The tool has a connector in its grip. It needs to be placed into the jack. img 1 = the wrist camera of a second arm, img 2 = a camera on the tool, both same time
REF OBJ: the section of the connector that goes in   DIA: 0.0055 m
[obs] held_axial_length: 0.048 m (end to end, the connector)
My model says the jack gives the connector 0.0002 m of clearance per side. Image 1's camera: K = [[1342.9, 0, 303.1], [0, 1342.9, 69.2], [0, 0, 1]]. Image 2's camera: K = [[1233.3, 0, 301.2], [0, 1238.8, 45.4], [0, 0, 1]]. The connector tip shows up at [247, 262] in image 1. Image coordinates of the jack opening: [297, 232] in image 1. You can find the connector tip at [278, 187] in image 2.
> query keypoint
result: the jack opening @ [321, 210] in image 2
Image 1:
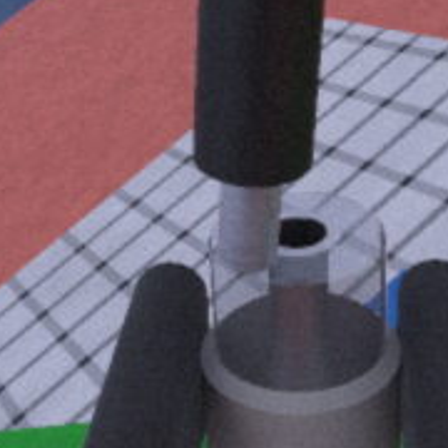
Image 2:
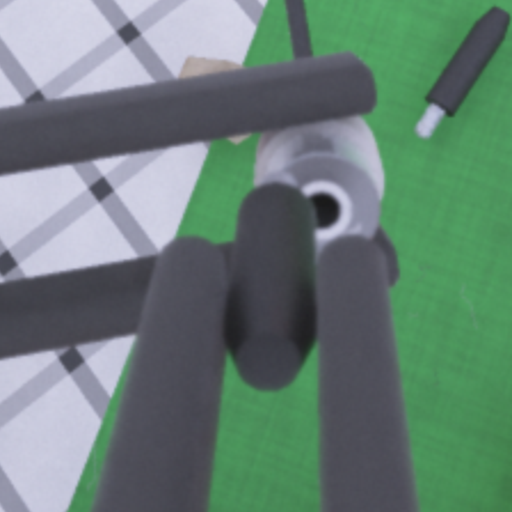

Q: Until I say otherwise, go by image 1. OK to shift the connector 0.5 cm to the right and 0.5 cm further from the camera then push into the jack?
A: No. Swing the connector's rear end 5.0 deg to the left, pivoting on its tip. Then make that move, and push it straight in.
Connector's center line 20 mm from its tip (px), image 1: [257, 64]
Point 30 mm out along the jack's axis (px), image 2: [328, 290]
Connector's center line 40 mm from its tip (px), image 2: [270, 326]
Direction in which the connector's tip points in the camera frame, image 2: [0.00, -0.27, 0.96]
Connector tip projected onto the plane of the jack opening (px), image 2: [278, 186]
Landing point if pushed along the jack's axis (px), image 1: [247, 265]

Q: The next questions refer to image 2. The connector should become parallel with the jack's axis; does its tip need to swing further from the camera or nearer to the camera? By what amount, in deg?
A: Further, 5.2 deg

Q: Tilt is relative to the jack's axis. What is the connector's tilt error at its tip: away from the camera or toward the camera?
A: The tip is off by 5.2° toward the camera.
